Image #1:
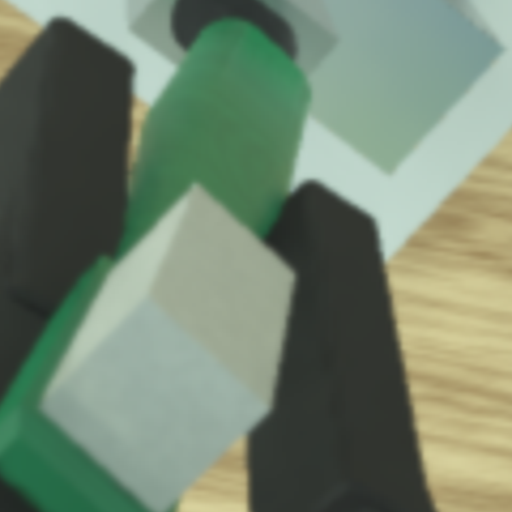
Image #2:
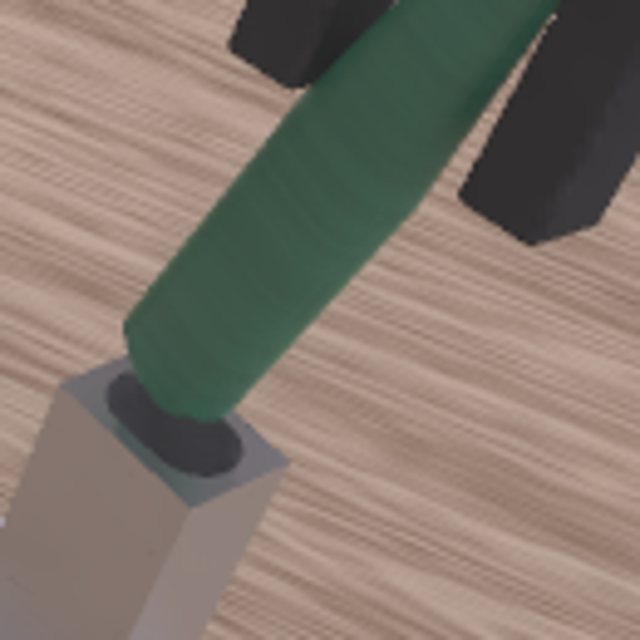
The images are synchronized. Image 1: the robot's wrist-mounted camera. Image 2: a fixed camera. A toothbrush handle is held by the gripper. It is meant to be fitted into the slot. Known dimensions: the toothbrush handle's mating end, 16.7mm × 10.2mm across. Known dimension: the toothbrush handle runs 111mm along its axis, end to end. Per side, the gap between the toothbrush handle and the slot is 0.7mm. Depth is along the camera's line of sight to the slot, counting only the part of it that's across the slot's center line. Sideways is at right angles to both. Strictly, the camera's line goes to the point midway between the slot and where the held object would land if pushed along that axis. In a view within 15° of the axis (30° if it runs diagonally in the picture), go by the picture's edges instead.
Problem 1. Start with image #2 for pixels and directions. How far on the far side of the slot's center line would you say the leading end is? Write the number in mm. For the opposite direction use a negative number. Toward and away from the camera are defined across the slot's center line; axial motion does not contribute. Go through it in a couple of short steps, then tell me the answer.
Image #2: leading end at (163, 380), slot at (173, 422)
Image #1: leading end at (254, 69), slot at (234, 35)
Let g be the gap along the axis, d the offset away from image #2's camera, and s the offset to the right in image #2
s ≈ -2.9 mm
In image #2 it looks 4.1 mm out along the axis: 0.76 g + 0.65 d = 4.1
In image #1 it looks 4.9 mm out along the axis: 0.34 g + 0.88 d - 0.34 s = 4.9
Solving: g = 2.4 mm, d = 3.5 mm
=> 3.5
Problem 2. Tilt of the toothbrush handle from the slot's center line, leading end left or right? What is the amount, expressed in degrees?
11° left
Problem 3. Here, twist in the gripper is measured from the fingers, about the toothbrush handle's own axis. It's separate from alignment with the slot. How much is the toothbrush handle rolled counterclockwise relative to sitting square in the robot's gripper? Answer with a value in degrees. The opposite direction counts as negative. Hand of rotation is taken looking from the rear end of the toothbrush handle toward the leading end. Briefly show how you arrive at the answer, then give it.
Across its leading end, its midline runs from (140, 347) to (188, 414)
Square in the fingers, that would run from (137, 348) to (190, 412)
So it's rolled about 5° clockwise
=> -5
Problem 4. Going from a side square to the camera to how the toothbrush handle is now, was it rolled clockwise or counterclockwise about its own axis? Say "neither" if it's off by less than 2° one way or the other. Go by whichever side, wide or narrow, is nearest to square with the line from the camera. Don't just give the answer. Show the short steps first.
Across its leading end, its midline runs from (140, 347) to (188, 414)
Square to the camera, that would run from (129, 354) to (198, 406)
So it's rolled about 22° clockwise
=> clockwise
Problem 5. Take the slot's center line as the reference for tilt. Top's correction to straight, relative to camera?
7° away from the camera.
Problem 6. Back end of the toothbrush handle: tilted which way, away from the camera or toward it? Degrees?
Toward the camera, 7°
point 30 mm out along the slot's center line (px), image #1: (255, 126)
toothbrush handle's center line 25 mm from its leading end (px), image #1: (233, 116)
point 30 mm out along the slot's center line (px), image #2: (263, 225)
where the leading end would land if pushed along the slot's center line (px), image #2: (157, 394)
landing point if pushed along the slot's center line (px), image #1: (252, 63)
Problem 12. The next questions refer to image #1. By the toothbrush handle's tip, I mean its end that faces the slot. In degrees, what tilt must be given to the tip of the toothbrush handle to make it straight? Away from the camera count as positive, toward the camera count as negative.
-11°
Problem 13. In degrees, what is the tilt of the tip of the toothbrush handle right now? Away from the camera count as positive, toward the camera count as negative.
+11°
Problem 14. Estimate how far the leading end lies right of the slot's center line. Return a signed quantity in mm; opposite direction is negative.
1.4
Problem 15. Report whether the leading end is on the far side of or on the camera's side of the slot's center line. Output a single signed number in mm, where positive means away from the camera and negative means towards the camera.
4.4
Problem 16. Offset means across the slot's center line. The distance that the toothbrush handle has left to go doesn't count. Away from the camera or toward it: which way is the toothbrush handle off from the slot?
away
